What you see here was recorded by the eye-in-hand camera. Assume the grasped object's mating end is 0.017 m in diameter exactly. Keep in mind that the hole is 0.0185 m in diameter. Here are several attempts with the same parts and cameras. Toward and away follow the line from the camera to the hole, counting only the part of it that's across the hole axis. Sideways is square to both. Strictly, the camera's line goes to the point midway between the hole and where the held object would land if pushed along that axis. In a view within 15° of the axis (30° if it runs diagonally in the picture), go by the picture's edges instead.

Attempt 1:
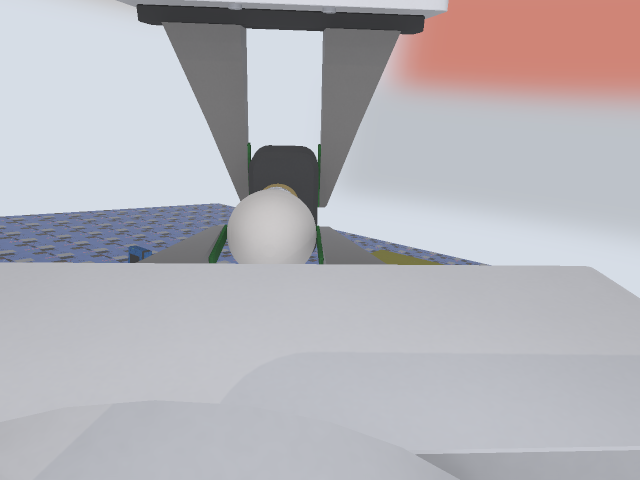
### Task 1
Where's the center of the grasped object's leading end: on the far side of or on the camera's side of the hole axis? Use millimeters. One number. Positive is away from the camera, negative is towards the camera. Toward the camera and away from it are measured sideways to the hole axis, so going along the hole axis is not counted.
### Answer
-1
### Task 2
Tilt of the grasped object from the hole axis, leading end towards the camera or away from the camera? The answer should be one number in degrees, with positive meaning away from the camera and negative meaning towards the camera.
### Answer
0.0
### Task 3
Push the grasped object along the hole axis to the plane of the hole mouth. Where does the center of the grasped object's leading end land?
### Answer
x=277, y=202

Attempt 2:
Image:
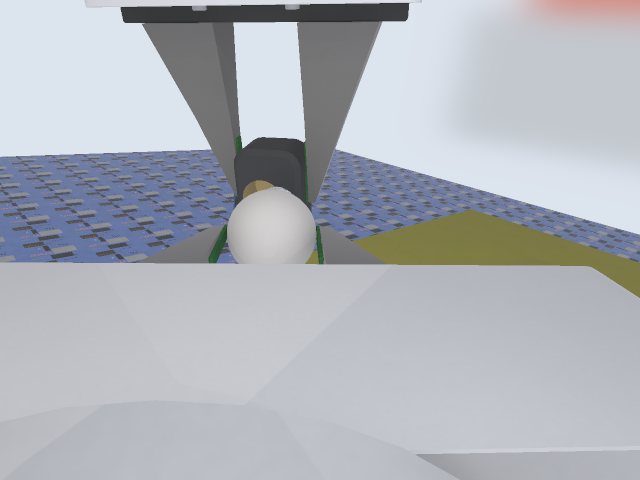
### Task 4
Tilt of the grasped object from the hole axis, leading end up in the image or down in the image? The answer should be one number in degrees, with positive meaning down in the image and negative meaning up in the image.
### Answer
7.8
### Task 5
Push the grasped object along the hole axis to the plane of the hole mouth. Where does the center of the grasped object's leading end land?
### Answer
x=280, y=200

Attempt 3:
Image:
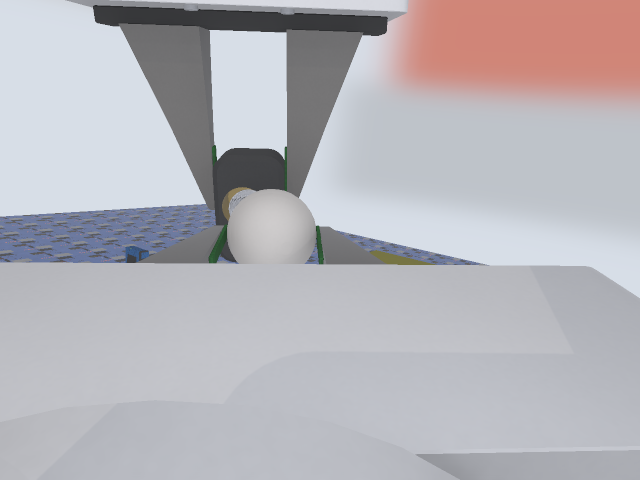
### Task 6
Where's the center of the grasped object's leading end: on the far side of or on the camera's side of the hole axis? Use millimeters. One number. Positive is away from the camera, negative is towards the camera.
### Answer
-2
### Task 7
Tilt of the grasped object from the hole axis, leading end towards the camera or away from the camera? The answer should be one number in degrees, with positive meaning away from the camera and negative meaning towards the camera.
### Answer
9.6
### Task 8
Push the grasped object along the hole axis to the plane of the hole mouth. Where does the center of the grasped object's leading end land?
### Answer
x=248, y=205

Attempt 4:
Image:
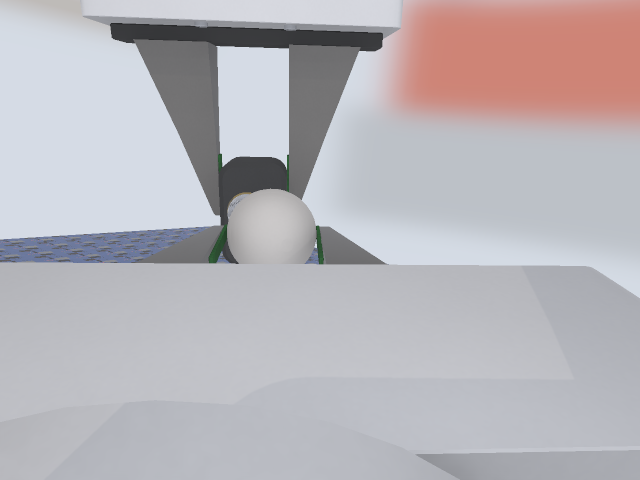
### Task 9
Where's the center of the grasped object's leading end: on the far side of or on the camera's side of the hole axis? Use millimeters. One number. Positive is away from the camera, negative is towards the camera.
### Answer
-3
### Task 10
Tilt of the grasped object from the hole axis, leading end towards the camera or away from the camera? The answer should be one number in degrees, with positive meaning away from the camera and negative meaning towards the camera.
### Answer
11.4
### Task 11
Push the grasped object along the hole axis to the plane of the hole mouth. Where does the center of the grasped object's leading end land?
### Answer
x=248, y=206

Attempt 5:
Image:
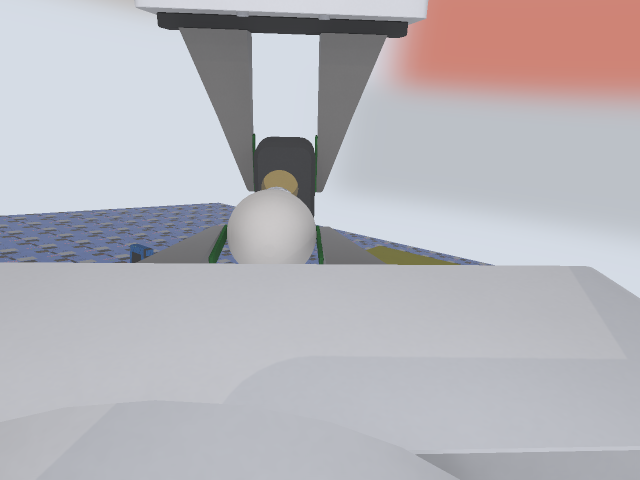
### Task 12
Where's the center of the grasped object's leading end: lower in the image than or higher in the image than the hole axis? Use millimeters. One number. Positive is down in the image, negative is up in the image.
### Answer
0
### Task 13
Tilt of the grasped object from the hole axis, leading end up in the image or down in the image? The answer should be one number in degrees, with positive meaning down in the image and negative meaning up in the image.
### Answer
0.0
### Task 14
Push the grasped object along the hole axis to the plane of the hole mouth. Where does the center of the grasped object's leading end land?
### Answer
x=279, y=188

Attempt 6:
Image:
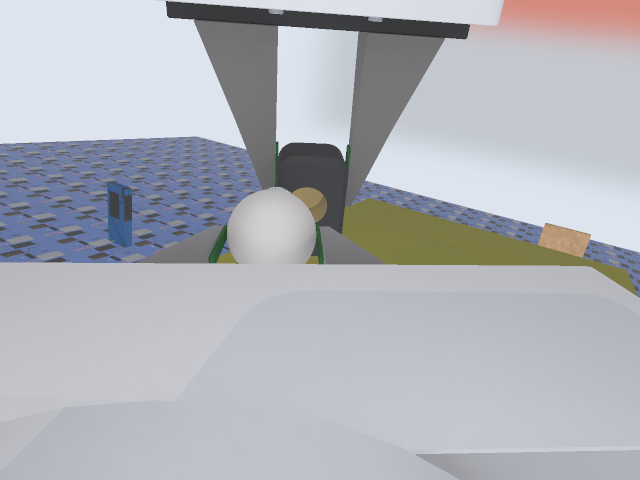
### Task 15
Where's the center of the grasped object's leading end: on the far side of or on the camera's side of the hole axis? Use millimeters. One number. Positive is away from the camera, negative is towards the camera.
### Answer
-2
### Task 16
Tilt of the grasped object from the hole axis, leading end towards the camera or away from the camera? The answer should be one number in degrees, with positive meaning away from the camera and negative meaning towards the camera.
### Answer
8.8
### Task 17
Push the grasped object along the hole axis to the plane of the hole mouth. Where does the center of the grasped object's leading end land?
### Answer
x=277, y=203

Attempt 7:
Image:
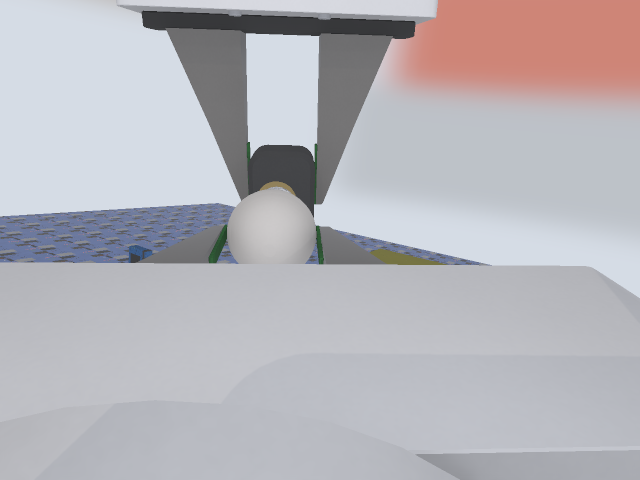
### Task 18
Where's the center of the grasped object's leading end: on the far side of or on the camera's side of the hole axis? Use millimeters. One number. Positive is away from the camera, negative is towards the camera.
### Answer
-2
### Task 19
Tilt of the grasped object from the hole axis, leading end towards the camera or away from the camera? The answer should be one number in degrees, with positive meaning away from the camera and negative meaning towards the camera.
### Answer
0.0
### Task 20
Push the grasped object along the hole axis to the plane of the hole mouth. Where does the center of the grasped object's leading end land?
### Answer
x=278, y=197

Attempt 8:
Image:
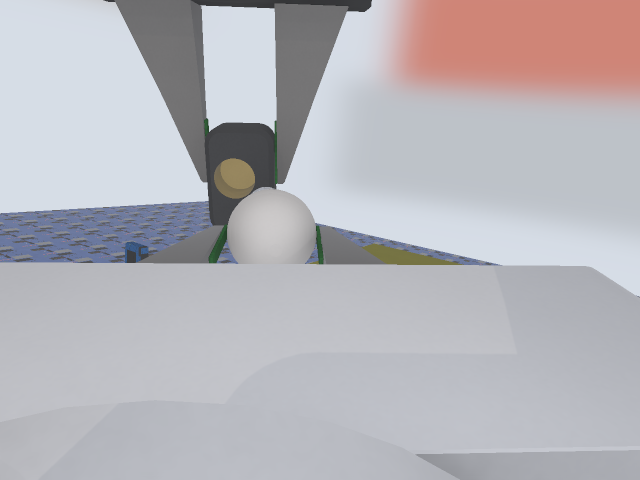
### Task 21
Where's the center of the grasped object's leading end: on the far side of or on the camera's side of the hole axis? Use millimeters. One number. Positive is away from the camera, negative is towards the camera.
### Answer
2
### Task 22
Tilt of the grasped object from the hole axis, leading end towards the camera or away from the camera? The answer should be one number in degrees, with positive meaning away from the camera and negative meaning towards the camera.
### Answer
3.3
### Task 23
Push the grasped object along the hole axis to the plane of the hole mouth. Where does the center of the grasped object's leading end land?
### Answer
x=268, y=197
